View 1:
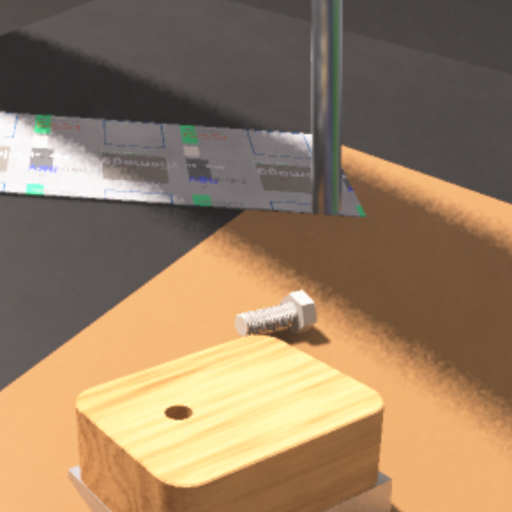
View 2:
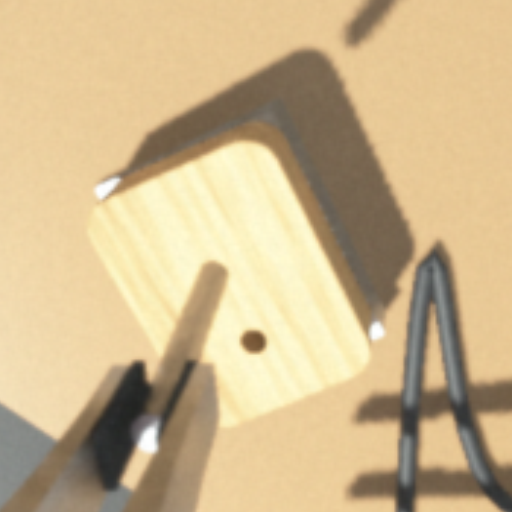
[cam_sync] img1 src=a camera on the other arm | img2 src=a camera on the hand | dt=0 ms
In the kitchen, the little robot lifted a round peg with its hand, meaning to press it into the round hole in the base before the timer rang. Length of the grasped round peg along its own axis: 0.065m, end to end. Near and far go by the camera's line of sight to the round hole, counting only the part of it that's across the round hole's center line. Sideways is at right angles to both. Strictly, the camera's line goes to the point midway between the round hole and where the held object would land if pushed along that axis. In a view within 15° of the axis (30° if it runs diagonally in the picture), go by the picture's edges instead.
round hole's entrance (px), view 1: x=178, y=412
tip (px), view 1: x=326, y=210
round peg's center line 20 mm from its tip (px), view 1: x=326, y=124
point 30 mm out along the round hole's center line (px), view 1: x=177, y=303
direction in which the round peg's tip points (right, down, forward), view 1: [0.10, 0.92, 0.38]
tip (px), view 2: x=213, y=275
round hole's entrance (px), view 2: x=253, y=341
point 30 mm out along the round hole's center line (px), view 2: x=238, y=390
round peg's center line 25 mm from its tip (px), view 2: x=194, y=325
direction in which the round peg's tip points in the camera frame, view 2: [-0.06, -0.48, 0.87]
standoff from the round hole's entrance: 50.0 mm
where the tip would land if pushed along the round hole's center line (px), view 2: x=244, y=208
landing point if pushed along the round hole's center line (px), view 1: x=316, y=398
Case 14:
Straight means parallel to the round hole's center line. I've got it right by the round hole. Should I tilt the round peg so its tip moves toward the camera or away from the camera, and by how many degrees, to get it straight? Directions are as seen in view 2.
Tip away from the camera, 3°
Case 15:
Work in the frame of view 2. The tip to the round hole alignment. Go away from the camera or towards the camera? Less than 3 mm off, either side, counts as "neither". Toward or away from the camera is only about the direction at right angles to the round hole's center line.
away
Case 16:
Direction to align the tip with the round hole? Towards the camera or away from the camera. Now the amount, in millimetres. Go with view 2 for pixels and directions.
32.7 mm away
